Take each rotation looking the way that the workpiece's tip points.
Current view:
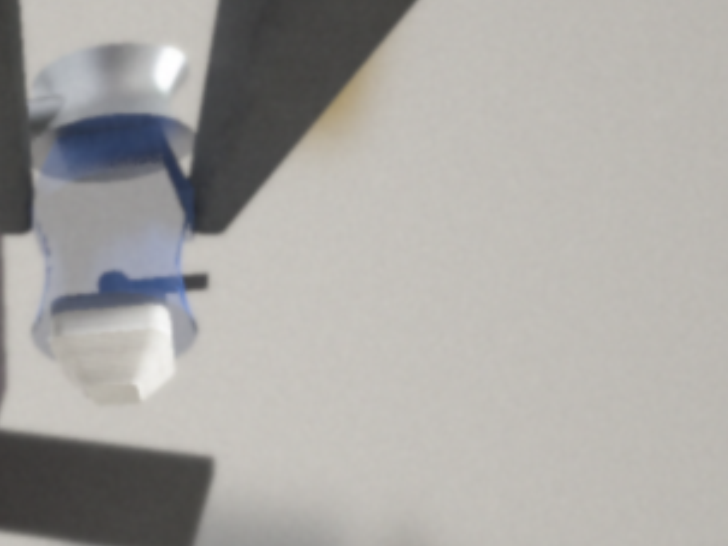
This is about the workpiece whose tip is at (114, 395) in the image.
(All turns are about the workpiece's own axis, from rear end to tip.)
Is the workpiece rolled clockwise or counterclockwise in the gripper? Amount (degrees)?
10 degrees clockwise
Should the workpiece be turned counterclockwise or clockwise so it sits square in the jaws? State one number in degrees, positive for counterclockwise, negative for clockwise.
+10
